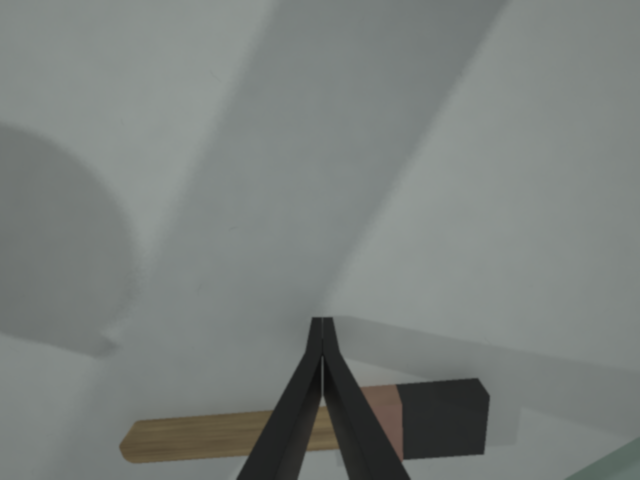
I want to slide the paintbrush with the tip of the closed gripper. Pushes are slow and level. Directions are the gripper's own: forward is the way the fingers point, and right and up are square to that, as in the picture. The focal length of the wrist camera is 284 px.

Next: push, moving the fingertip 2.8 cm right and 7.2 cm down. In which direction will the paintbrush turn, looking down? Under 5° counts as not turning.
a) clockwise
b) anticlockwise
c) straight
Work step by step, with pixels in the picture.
The push goes from [322, 336] to [370, 442].
In the picture, it goes mostly down.
The center of mass is at [335, 427].
The push's line passes right of the center of mass.
Pushing down, right of the center of mass, turns it clockwise.
Answer: a
